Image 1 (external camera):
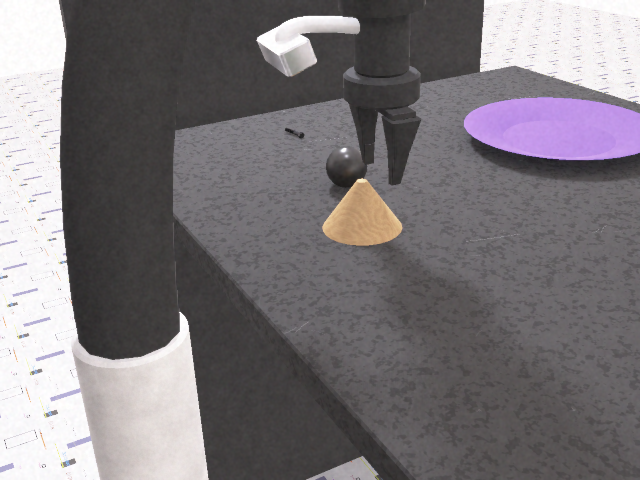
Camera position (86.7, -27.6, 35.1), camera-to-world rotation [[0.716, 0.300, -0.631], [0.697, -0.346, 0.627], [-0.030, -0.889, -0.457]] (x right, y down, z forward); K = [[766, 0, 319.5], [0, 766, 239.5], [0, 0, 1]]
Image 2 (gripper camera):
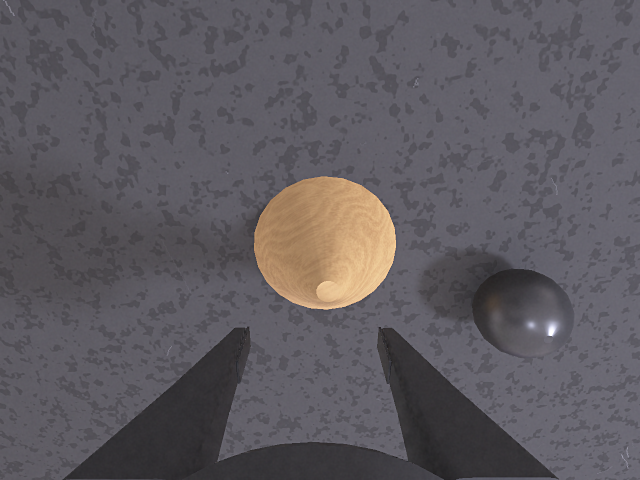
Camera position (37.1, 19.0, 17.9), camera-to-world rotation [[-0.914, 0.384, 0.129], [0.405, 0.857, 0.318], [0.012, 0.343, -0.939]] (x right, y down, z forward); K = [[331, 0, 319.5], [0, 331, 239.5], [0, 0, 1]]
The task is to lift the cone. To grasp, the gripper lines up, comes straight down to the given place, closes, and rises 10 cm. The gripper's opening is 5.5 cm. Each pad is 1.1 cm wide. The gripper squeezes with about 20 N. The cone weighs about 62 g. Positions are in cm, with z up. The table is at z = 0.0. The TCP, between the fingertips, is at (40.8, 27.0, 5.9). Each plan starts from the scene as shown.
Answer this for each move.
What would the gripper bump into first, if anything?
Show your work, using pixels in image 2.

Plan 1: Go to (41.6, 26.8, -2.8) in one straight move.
Path of the gripper's tip: (314, 336) to (302, 260)
Height above the table: 5.9 cm to -2.8 cm
After 3.4 cm, a finger hits the cone at (361, 290).
Answer: The cone

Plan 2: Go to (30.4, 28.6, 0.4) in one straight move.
Path of the gripper's tip: (314, 336) to (494, 234)
Height above the table: 5.9 cm to 0.4 cm
After 3.1 cm, a finger hits the cone at (311, 295).
Answer: The cone
